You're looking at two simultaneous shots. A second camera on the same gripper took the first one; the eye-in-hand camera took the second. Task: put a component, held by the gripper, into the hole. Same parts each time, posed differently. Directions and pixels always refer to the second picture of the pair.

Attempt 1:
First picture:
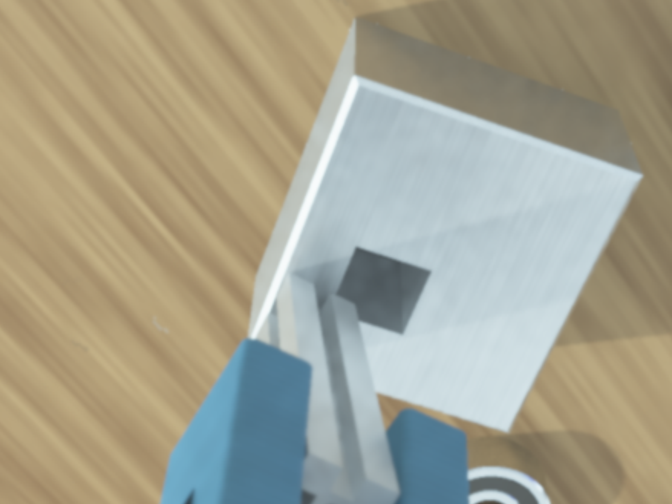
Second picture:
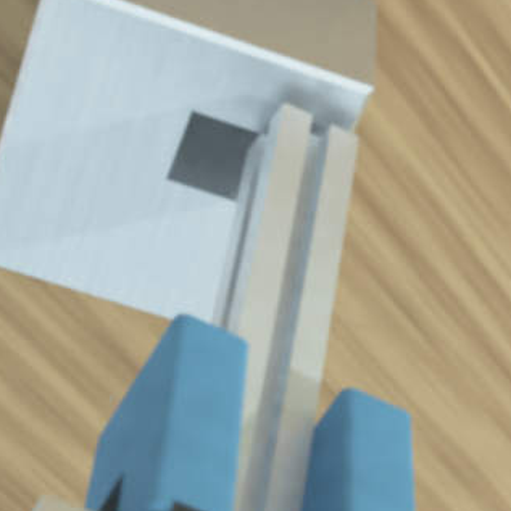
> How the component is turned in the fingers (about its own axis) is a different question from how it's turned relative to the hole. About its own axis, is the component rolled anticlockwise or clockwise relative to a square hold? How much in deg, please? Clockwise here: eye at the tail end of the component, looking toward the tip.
0°

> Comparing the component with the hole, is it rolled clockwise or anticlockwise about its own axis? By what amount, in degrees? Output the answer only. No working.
clockwise, 9°
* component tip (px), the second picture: (302, 143)
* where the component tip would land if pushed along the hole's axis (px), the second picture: (303, 137)
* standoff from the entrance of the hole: 1.4 mm

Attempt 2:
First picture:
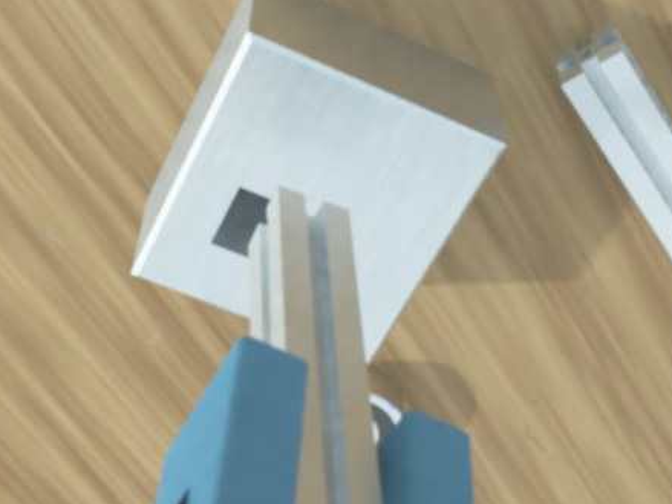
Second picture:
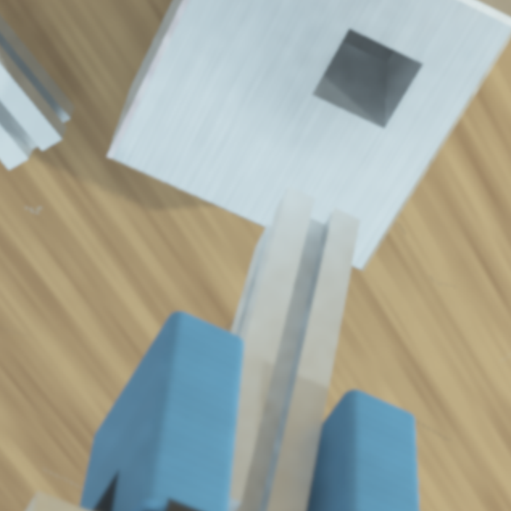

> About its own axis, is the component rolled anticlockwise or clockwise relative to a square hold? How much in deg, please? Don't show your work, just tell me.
anticlockwise, 4°

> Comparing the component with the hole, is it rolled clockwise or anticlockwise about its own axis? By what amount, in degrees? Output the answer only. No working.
anticlockwise, 2°
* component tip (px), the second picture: (307, 232)
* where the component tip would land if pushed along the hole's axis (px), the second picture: (316, 159)
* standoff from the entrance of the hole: 18.5 mm

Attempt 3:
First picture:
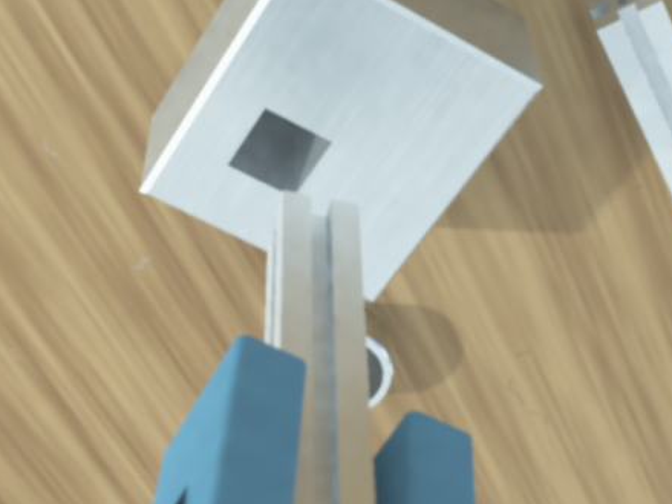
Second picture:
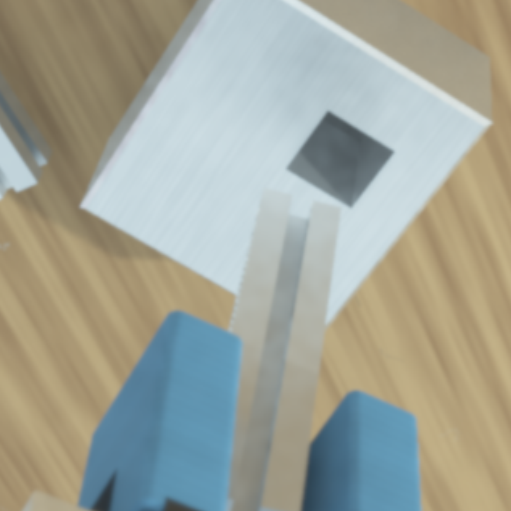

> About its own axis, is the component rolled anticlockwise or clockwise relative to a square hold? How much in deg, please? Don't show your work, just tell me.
anticlockwise, 15°

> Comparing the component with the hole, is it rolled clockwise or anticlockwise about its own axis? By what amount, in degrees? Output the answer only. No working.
anticlockwise, 18°
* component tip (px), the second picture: (293, 230)
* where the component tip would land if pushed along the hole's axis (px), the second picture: (306, 160)
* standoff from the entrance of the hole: 18.9 mm

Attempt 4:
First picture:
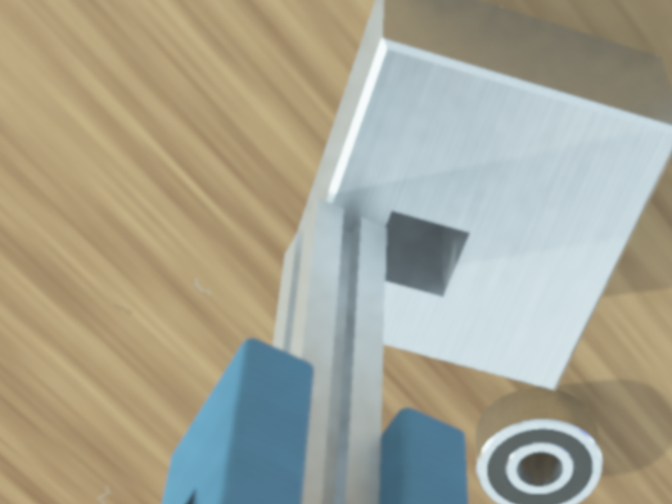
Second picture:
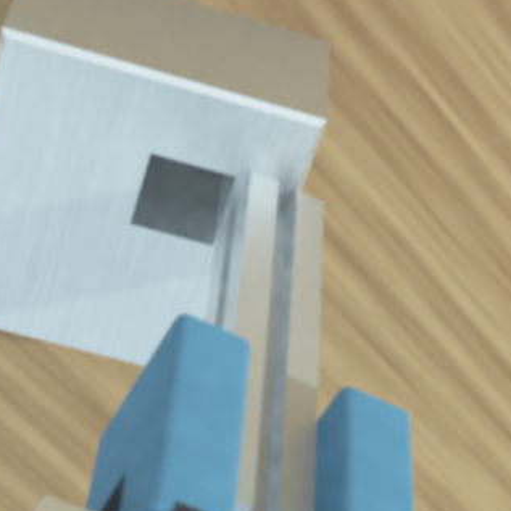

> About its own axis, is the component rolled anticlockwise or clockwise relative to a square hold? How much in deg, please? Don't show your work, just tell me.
anticlockwise, 1°

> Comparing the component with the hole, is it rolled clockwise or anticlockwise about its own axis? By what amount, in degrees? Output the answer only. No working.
clockwise, 10°
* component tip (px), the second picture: (269, 216)
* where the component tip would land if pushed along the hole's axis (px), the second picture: (270, 215)
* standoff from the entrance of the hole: 0.2 mm

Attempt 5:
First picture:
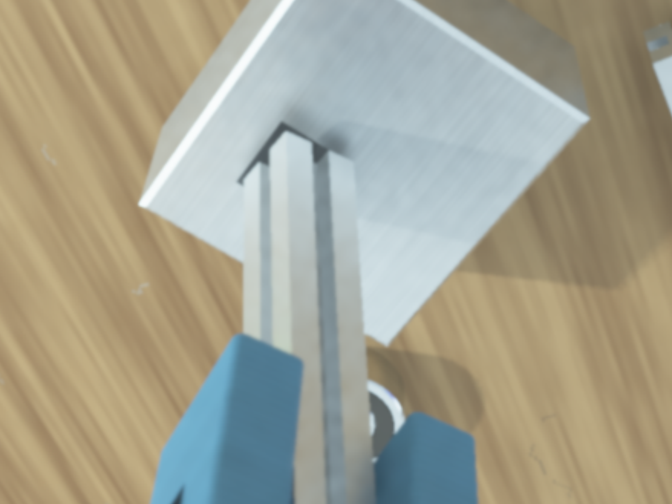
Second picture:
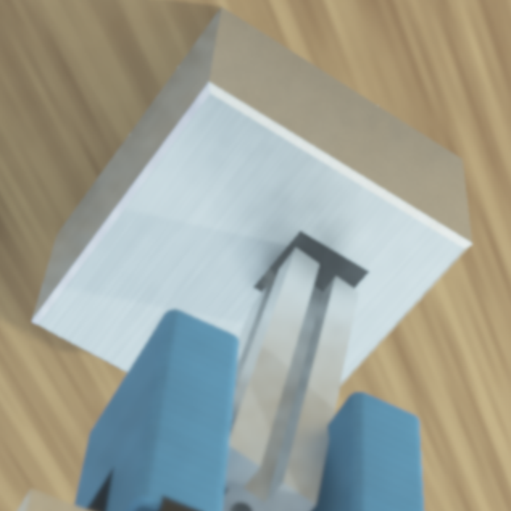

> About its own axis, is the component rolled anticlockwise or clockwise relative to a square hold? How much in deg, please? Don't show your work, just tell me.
clockwise, 7°

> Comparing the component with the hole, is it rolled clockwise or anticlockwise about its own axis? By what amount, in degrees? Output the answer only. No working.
0°
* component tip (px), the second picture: (305, 299)
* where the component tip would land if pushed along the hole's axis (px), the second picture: (305, 289)
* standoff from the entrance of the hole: 2.1 mm
